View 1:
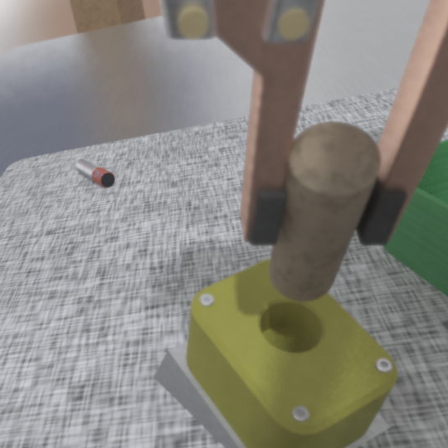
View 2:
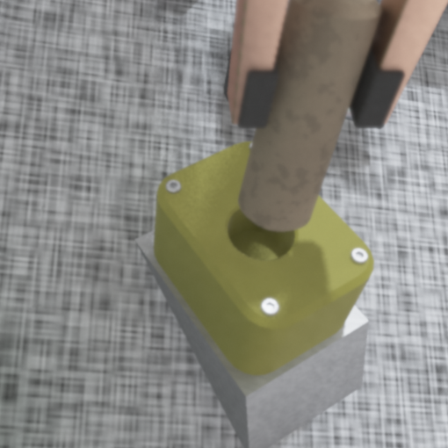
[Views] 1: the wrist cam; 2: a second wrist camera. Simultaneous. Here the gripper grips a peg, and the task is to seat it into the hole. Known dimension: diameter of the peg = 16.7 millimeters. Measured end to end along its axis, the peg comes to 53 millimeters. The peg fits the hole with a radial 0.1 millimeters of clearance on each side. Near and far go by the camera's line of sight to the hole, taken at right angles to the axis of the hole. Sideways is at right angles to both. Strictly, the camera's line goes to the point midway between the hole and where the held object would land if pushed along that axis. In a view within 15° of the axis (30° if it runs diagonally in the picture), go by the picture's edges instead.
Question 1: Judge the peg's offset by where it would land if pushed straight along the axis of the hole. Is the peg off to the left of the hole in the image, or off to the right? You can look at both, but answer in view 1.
It's off to the left.

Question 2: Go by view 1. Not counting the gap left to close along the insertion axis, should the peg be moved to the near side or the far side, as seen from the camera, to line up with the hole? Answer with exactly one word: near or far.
near

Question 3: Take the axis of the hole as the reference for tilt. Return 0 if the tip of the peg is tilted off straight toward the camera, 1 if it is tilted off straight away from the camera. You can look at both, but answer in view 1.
1

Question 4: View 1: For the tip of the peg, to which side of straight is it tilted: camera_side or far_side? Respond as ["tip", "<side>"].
["tip", "far_side"]

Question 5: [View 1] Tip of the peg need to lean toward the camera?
Yes
